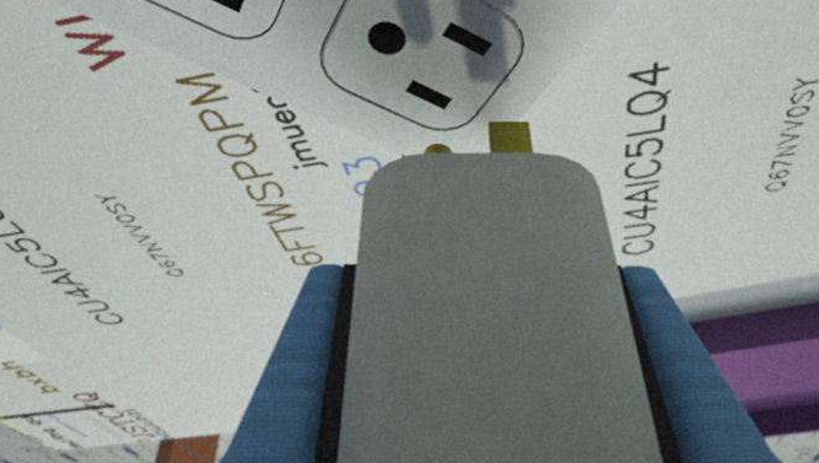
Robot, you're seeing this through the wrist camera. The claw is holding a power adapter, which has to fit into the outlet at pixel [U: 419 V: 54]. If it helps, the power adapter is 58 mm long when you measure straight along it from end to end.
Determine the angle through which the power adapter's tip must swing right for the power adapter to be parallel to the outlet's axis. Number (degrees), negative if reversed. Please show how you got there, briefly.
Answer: Tip at [473, 151]
30 mm back along its center line: [482, 309]
If it were straight, that would be at [469, 304]
The difference has a component of 14.4 px right
At about 7.46 px/mm, that's 14.4 / 7.46 = 1.9 mm
Its tail end leans asin(1.9 / 30) = 4° that way, so its tip points left
Answer: 4
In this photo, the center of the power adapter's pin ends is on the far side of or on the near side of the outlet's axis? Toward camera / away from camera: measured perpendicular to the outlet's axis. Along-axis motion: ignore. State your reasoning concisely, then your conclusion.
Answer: Tip at [473, 151], outlet at [419, 54]
Gap along the axis ≈ 8.1 mm
Pushed straight in, it lands at [474, 120]
Its miss has a component of 61.4 px to the far side
Scale that way ≈ 4.81 px/mm
Offset = 61.4 / 4.81 = 12.8 mm
Answer: Far side
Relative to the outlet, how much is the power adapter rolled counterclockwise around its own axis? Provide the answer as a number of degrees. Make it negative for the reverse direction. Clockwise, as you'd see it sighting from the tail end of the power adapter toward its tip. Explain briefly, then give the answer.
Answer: Across its tip, its midline runs from [424, 151] to [523, 152]
Matched to the outlet, that would run from [430, 134] to [514, 168]
So it's rolled about 28° counterclockwise
Answer: 28
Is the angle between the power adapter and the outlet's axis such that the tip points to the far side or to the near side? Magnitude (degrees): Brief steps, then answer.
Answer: Tip at [473, 151]
30 mm back along its center line: [482, 309]
If it were straight, that would be at [469, 304]
The difference has a component of 4.6 px to the far side
At about 4.22 px/mm, that's 4.6 / 4.22 = 1.1 mm
Its tail end leans asin(1.1 / 30) = 2° that way, so its tip points to the near side
Answer: Near side, 2 deg
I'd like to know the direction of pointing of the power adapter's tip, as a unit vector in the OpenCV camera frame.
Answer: [0.01, -0.75, 0.66]
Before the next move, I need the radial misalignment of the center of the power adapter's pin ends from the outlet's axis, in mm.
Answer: 16.2 mm
